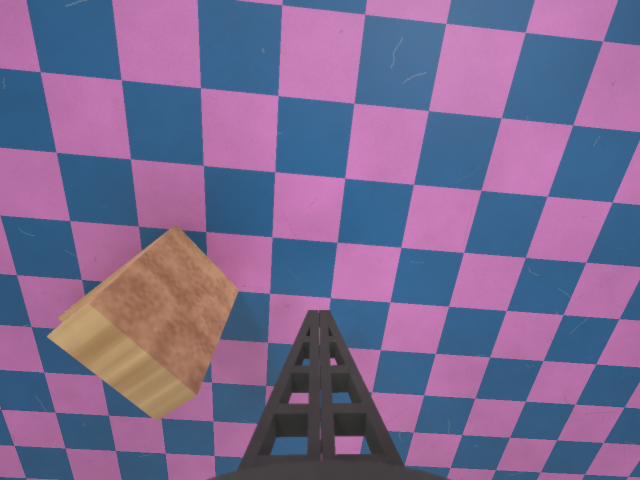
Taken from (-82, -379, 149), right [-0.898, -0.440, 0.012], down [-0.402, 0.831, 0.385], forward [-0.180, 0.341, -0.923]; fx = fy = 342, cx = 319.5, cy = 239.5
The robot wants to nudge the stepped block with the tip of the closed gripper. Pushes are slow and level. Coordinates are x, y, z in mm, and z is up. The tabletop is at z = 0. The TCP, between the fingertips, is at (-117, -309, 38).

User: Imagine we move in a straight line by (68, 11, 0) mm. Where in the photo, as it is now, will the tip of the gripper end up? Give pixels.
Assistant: (137, 271)

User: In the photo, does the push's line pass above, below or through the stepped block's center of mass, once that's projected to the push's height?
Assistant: Above it

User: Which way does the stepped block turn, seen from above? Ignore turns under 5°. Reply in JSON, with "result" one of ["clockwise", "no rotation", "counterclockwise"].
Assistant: {"result": "counterclockwise"}

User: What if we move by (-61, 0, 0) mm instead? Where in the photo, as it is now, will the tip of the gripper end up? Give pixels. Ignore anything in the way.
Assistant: (450, 369)

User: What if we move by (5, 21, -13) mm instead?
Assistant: (287, 329)
